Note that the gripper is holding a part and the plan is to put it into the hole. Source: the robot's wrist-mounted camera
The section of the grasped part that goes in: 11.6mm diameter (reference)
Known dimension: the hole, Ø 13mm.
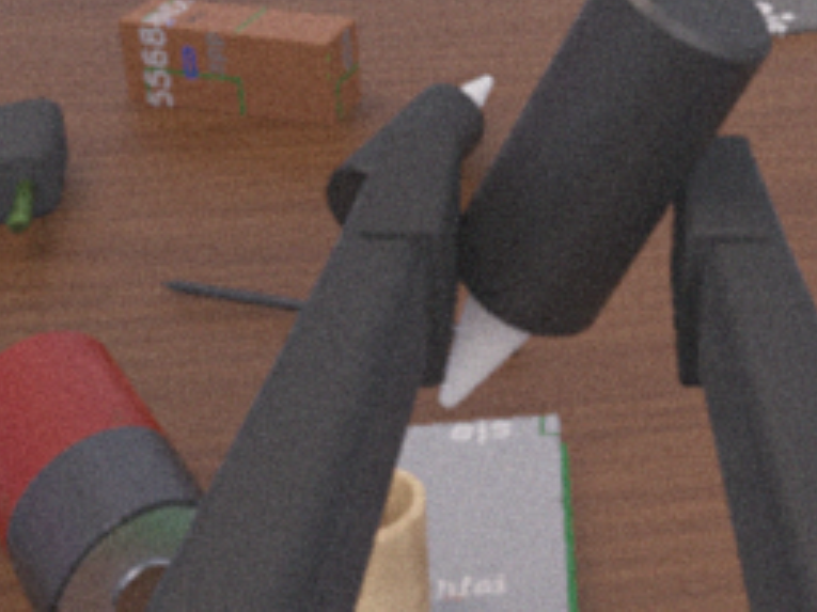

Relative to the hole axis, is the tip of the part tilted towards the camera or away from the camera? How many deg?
20 degrees away
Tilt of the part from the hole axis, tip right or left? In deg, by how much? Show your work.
Tip at (447, 398)
50 mm back along its center line: (637, 89)
If it were straight, that would be at (429, 3)
The difference has a component of 188.3 px right
At about 8.71 px/mm, that's 188.3 / 8.71 = 21.6 mm
Its rear end leans asin(21.6 / 50) = 26° that way, so its tip points left
Answer: 26 degrees left
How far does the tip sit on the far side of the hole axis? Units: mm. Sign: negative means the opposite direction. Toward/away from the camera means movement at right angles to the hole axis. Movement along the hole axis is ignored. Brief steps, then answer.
Tip at (447, 398), hole at (363, 502)
Gap along the axis ≈ 15.7 mm
Pushed straight in, it lands at (453, 516)
Its miss has a component of 29.1 px towards the camera
Scale that way ≈ 4.99 px/mm
Offset = 29.1 / 4.99 = 5.8 mm
Answer: -5.8
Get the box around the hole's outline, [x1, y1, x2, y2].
[310, 470, 414, 536]
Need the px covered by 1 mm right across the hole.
8.1
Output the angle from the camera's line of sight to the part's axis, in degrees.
47
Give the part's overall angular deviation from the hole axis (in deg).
32
